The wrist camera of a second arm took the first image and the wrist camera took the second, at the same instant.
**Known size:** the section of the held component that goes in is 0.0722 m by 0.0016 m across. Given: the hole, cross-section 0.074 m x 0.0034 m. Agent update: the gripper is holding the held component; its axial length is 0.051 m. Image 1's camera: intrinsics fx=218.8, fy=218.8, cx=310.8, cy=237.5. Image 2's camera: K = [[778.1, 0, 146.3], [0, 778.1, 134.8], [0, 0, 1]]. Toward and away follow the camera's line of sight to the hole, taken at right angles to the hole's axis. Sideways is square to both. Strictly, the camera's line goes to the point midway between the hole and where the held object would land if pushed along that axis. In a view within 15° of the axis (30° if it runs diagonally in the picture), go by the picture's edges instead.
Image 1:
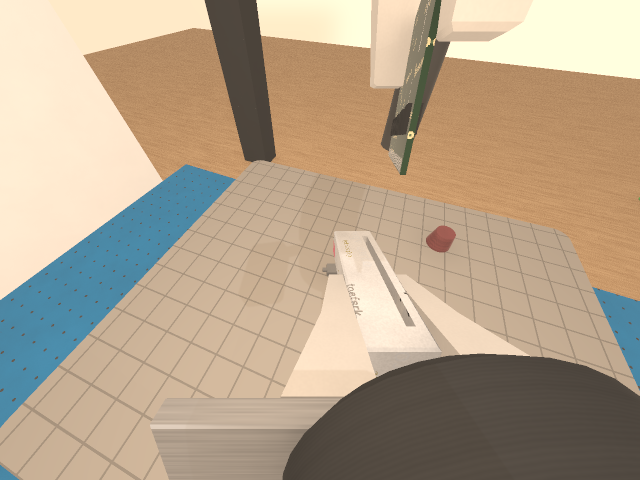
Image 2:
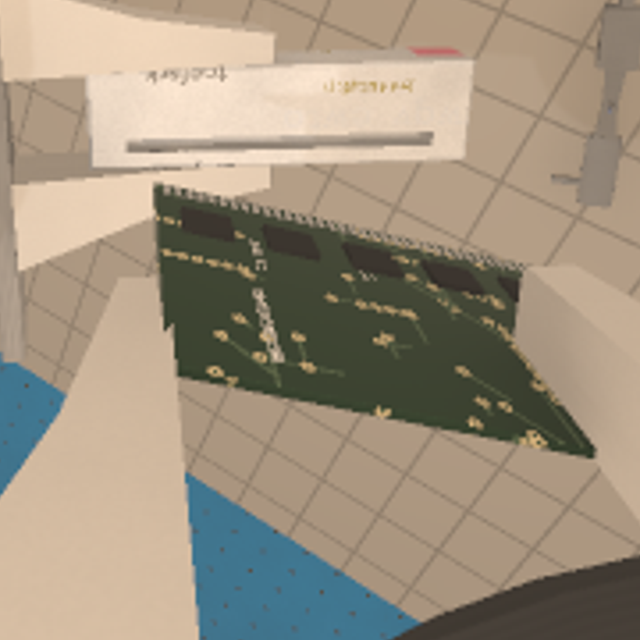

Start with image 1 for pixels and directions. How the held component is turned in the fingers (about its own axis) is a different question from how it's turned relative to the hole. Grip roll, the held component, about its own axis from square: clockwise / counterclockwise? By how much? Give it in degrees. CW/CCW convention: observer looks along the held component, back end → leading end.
clockwise, 15°
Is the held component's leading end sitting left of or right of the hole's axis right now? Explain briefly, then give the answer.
Leading end at [393, 161], hole at [380, 267]
Gap along the axis ≈ 49.6 mm
Pushed straight in, it lands at [378, 263]
Its miss has a component of 3.0 px left
Scale that way ≈ 2.08 px/mm
Offset = 3.0 / 2.08 = 1.4 mm
Answer: left
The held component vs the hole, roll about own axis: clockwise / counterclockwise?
clockwise
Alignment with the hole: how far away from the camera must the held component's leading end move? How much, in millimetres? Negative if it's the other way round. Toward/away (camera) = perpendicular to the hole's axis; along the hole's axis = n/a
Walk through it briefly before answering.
Image 1: leading end at [393, 161], hole at [380, 267]
Image 2: leading end at [347, 228], hole at [279, 142]
Let g be the gap along the axis, d the offset away from image 1's camera, and s the offset to the right in image 1
s ≈ -1.4 mm
In image 1 it looks 44.0 mm out along the axis: 0.85 g + 0.52 d = 44.0
In image 2 it looks 3.3 mm across the axis (right is positive): 0.66 d - 0.75 s = 3.3
Solving: g = 49.7 mm, d = 3.4 mm
Answer: -3.4
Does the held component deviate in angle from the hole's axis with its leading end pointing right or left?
left
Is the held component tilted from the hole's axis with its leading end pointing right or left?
left
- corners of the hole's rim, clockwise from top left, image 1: [361, 236], [366, 236], [415, 326], [406, 326]
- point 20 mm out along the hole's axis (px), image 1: [386, 230]
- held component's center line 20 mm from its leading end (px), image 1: [404, 106]
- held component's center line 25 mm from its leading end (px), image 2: [390, 305]
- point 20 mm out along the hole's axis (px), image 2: [295, 172]
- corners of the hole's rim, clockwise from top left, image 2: [126, 139], [433, 132], [432, 145], [126, 153]
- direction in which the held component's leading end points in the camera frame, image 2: [-0.02, -0.35, 0.94]
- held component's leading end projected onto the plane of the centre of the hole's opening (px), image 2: [294, 141]
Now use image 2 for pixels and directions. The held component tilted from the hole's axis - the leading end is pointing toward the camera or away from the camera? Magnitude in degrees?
toward, 2°
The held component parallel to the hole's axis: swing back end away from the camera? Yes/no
no
